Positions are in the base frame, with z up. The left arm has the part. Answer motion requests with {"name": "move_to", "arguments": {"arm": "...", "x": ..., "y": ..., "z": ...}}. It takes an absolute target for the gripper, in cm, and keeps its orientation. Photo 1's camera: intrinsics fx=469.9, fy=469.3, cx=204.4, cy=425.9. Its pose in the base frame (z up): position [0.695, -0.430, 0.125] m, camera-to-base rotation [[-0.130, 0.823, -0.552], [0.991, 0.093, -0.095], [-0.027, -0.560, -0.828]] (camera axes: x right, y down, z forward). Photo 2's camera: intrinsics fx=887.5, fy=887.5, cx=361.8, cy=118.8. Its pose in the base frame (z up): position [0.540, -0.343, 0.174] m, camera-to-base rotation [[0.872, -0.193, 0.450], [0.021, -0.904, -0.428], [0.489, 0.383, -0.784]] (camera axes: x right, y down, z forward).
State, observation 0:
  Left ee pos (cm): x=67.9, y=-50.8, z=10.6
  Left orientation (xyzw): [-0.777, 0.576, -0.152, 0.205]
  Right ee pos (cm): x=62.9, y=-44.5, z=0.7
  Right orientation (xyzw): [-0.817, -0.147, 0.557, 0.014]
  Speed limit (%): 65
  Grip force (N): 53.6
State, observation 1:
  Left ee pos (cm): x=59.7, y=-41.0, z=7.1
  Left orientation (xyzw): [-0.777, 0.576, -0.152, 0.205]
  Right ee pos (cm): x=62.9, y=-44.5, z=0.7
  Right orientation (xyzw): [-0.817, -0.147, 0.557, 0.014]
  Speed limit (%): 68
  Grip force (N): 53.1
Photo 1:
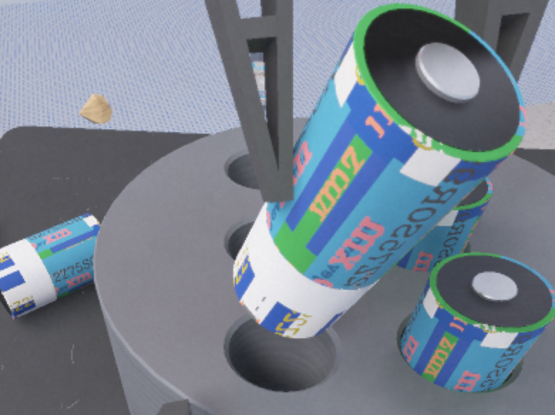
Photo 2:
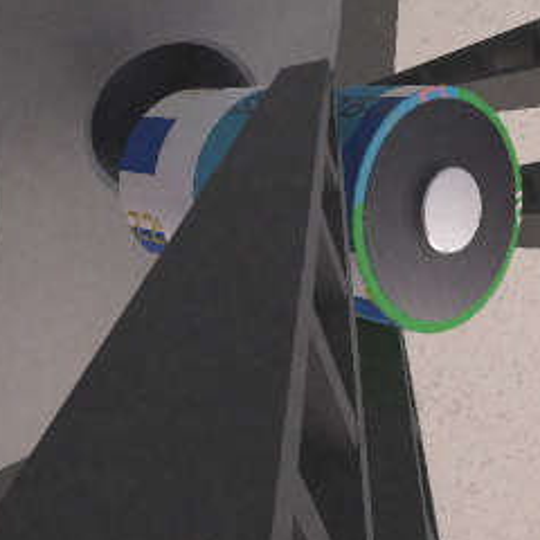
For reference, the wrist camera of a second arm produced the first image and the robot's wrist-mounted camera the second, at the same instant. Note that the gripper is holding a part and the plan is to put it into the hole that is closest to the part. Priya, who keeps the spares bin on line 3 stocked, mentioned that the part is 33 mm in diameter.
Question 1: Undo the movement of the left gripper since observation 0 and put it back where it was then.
{"name": "move_to", "arguments": {"arm": "left", "x": 67.9, "y": -50.8, "z": 10.6}}

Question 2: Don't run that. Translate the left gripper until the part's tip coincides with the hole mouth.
{"name": "move_to", "arguments": {"arm": "left", "x": 60.0, "y": -40.9, "z": 5.0}}

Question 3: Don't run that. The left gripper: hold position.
{"name": "move_to", "arguments": {"arm": "left", "x": 59.7, "y": -41.0, "z": 7.1}}
